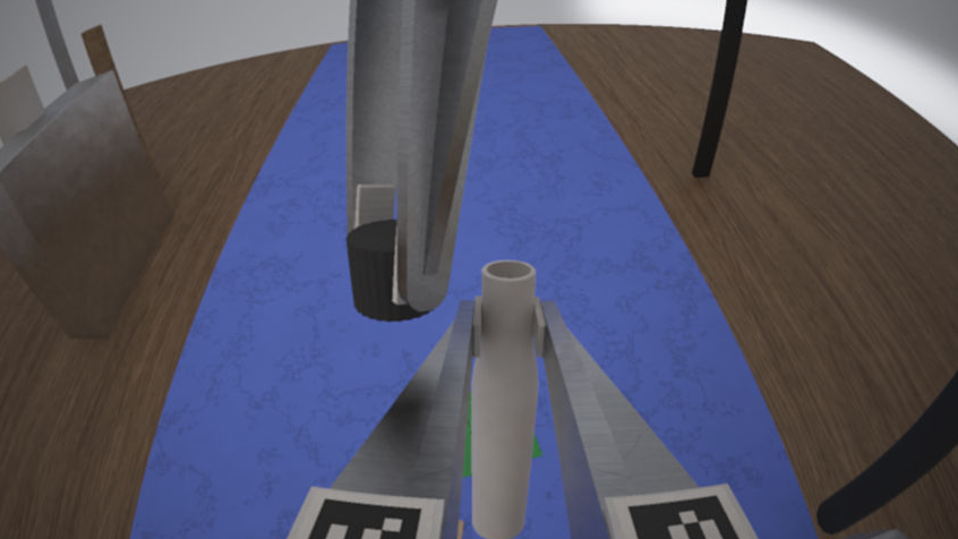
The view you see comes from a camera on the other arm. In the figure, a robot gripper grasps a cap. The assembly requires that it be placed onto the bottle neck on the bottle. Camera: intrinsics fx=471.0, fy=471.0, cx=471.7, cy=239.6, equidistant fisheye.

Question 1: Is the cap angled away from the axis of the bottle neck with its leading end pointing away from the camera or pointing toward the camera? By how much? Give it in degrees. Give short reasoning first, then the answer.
Leading end at (397, 299)
10 mm back along its center line: (394, 261)
If it were straight, that would be at (394, 260)
The difference has a component of 0.7 px toward the camera
At about 1.65 px/mm, that's 0.7 / 1.65 = 0.4 mm
Its rear end leans asin(0.4 / 10) = 2° that way, so its leading end points away from the camera
Answer: 2 deg away
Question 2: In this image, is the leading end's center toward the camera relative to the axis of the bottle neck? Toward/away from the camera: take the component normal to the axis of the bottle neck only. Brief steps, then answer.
Leading end at (397, 299), bottle neck at (508, 269)
Gap along the axis ≈ 0.6 mm
Pushed straight on, it lands at (397, 301)
Its miss has a component of 30.6 px toward the camera
Scale that way ≈ 1.59 px/mm
Offset = 30.6 / 1.59 = 19.2 mm
Answer: yes
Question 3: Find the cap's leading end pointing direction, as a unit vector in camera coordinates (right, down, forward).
[0.01, 0.93, 0.36]
